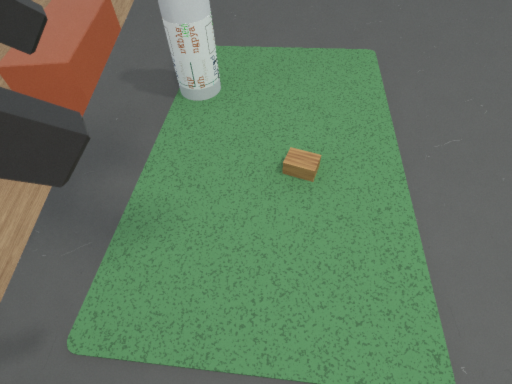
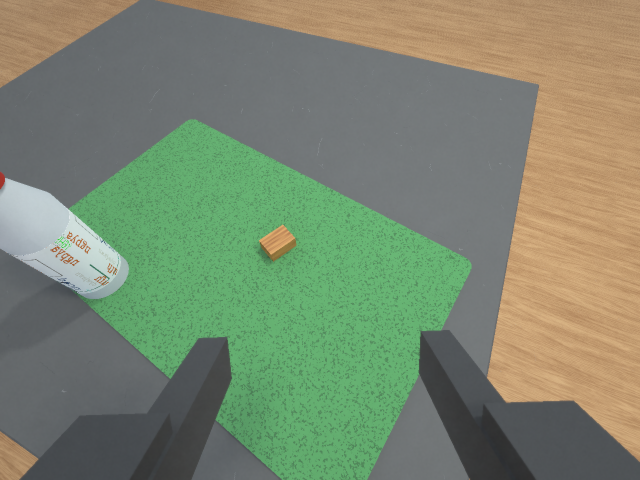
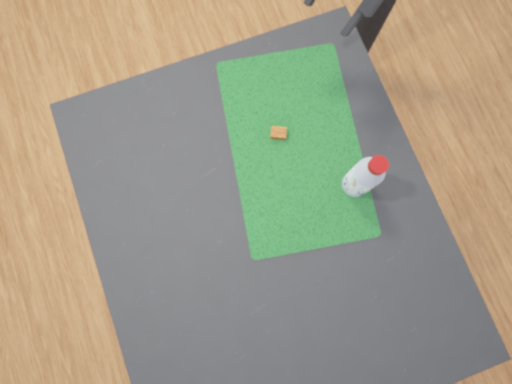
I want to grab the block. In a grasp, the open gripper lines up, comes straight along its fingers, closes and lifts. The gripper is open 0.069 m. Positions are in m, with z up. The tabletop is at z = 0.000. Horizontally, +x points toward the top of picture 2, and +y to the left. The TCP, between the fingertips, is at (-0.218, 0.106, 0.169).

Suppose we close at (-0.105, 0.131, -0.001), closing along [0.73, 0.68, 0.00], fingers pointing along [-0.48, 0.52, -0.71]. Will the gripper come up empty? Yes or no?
Yes
